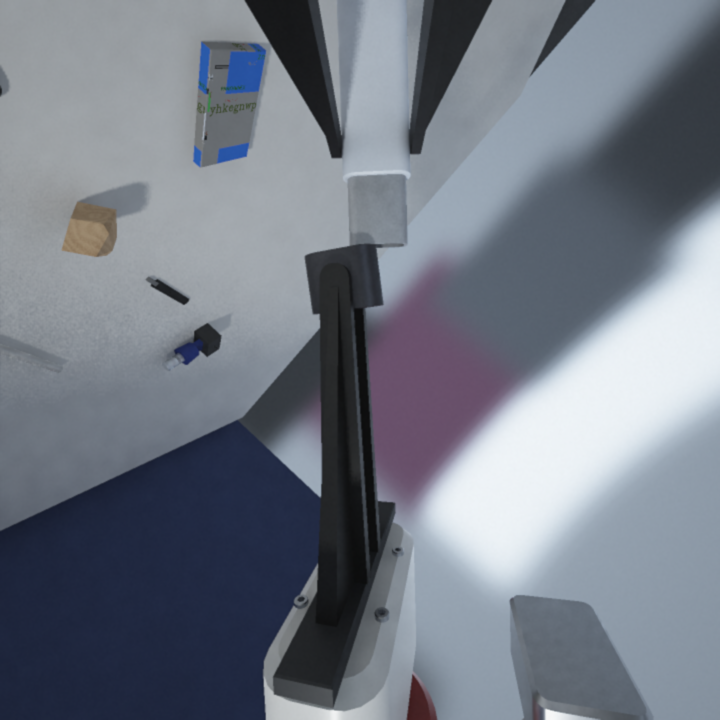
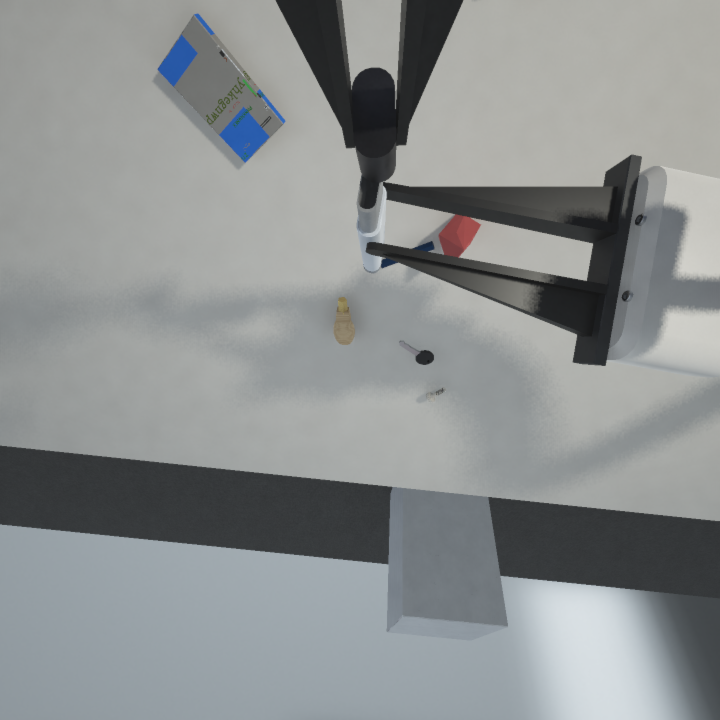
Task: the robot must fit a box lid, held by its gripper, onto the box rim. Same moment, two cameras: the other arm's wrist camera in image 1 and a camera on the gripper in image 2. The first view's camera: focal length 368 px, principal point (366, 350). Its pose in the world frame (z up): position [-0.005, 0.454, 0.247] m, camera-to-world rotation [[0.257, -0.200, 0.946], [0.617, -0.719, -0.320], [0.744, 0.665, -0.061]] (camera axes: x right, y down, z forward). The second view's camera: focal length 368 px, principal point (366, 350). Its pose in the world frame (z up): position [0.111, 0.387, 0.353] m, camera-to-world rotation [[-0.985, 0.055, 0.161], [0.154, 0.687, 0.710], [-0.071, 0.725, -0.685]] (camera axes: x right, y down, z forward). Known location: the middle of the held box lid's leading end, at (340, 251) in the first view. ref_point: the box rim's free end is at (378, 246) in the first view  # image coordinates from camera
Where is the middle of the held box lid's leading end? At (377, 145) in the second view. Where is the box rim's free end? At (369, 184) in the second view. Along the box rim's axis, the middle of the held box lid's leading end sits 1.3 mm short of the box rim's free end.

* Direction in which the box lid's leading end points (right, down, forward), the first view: [-0.13, -0.99, -0.09]
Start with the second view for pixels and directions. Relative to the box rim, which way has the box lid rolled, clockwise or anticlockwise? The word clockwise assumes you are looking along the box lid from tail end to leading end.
Anticlockwise
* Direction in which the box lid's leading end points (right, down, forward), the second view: [0.07, -0.09, 0.99]
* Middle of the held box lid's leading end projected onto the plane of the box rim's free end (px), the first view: (339, 247)
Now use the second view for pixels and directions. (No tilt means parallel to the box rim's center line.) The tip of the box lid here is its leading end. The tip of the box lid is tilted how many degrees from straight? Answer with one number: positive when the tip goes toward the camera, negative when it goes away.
-5°
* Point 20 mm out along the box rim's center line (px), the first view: (380, 302)
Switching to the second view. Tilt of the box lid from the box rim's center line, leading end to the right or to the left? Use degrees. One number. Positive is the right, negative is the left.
2
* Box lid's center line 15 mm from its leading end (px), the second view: (375, 123)
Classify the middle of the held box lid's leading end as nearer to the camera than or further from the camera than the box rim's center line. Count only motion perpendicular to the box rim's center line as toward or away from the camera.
Further
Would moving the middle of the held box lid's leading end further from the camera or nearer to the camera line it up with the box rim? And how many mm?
13.5 mm nearer
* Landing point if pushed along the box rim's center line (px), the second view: (377, 147)
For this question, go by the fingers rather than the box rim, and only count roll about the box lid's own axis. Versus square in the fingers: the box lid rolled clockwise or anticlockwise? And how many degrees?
0°
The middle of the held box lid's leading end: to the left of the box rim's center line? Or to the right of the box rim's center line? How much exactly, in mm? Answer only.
3.1 mm right
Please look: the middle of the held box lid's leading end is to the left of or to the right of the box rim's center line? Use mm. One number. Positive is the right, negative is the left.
3.1
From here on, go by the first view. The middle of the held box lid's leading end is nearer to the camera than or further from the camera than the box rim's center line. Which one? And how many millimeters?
0.4 mm further
